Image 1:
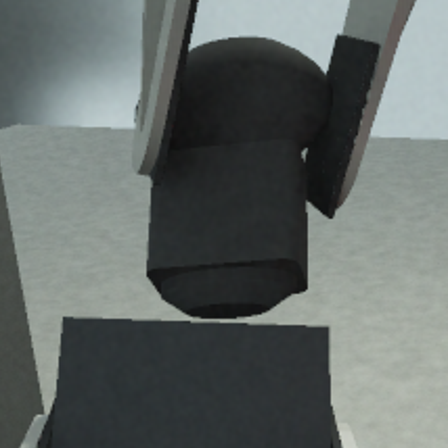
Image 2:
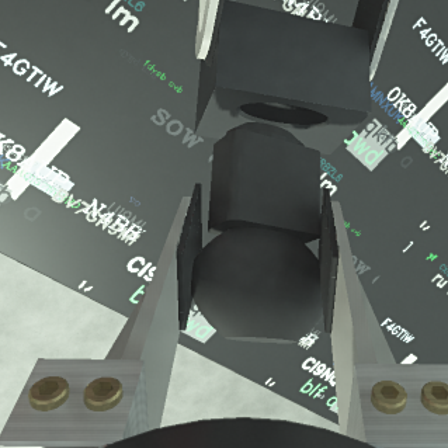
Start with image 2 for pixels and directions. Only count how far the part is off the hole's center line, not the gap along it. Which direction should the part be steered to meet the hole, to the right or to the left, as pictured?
It should be steered to the right.
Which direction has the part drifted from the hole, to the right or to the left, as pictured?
It has drifted to the left.
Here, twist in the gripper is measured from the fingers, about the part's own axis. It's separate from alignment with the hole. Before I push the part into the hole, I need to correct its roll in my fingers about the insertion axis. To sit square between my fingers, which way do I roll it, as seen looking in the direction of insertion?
Counterclockwise
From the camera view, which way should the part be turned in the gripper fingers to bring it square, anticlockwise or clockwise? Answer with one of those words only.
anticlockwise
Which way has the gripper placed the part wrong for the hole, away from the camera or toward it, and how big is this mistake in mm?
Toward the camera, 3.1 mm.
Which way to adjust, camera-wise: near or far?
Far.
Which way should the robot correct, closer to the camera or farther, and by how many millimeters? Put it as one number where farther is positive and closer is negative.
+3.1 mm
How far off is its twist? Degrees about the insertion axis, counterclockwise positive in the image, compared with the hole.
-15
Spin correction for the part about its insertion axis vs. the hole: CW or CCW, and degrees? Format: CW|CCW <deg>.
CCW 15
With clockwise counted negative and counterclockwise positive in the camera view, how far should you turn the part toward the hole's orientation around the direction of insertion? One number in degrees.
+15°
